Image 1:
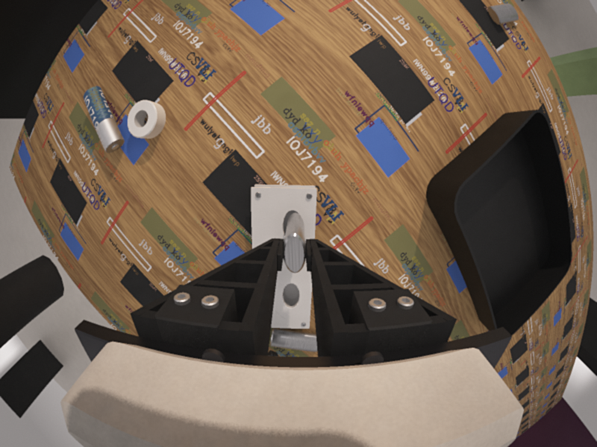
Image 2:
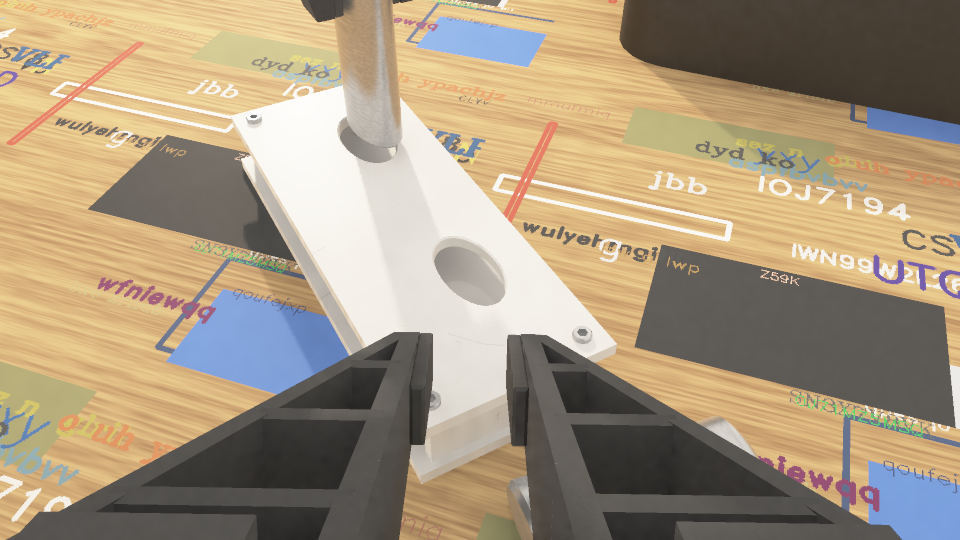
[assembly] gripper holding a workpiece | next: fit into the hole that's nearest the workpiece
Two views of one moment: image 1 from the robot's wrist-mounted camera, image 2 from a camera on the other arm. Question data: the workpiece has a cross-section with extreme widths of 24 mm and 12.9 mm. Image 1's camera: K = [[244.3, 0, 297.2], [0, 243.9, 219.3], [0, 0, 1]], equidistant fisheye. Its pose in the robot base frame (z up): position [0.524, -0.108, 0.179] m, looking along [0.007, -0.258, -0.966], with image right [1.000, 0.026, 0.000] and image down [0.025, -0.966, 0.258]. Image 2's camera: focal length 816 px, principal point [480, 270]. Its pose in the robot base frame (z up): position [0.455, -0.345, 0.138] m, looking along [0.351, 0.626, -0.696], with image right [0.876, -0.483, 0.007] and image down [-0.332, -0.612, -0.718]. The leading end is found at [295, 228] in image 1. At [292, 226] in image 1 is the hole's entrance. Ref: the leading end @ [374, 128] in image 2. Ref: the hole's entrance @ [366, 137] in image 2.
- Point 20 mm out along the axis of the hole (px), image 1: [291, 235]
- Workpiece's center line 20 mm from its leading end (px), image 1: [295, 236]
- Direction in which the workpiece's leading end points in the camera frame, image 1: [0.01, -0.26, 0.97]
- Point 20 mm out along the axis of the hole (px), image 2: [360, 75]
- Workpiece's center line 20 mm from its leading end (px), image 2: [368, 65]
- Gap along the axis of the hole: 2.5 mm
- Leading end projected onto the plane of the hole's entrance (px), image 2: [375, 135]
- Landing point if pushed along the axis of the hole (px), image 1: [295, 227]
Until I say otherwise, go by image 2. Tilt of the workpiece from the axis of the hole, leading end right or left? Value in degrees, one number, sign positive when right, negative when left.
0
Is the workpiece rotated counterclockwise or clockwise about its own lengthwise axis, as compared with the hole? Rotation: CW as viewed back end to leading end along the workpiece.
Counterclockwise
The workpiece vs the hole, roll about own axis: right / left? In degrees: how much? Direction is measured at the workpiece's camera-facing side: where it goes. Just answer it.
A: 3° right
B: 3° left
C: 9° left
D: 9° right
A
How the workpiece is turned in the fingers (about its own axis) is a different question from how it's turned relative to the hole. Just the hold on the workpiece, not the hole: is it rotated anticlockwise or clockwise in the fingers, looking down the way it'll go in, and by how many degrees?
Anticlockwise, 3°
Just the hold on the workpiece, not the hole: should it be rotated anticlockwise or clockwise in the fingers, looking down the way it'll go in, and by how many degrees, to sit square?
Clockwise, 3°
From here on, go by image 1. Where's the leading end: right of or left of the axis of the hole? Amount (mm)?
Right, 2.6 mm
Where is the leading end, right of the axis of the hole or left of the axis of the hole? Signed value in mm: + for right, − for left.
2.6
